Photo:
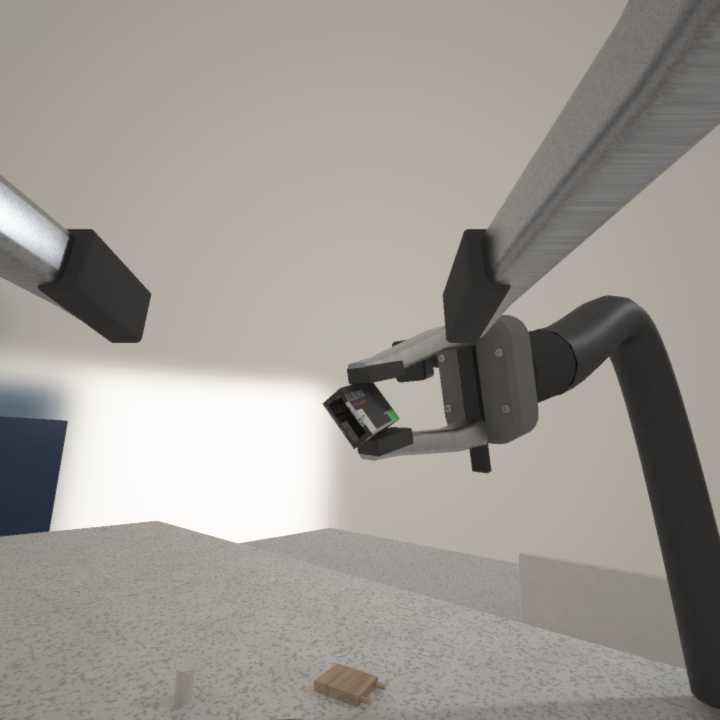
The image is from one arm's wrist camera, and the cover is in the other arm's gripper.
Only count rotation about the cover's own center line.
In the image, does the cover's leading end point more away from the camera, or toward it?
Toward
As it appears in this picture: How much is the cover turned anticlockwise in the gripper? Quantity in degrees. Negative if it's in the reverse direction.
32
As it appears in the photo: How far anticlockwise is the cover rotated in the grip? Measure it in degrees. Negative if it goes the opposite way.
32
